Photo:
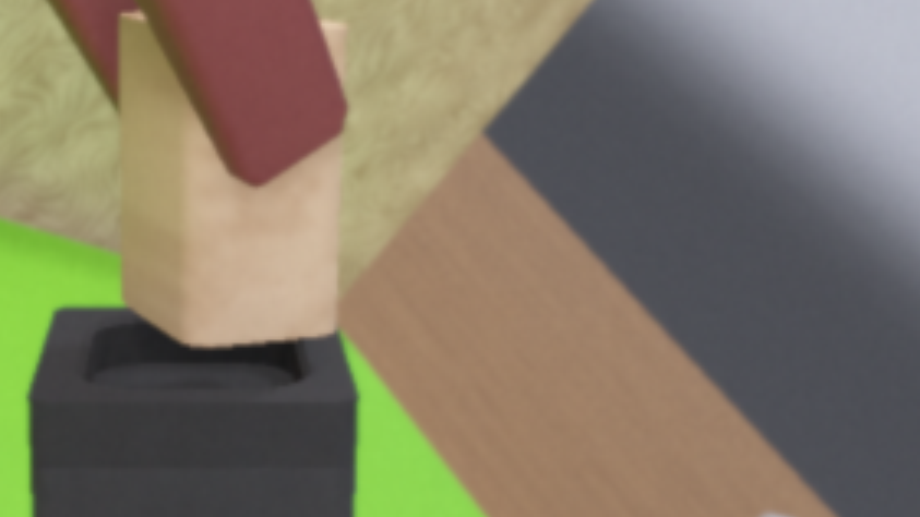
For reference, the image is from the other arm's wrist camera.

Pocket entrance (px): (193, 348)
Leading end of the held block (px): (225, 314)
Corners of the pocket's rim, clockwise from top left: (95, 316), (290, 316), (306, 386), (80, 386)
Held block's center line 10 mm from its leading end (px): (226, 199)
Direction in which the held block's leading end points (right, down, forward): [-0.01, 0.94, 0.34]
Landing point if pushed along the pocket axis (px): (224, 348)

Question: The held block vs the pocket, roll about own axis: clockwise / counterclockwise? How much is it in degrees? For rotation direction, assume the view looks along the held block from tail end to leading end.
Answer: Counterclockwise, 22 deg
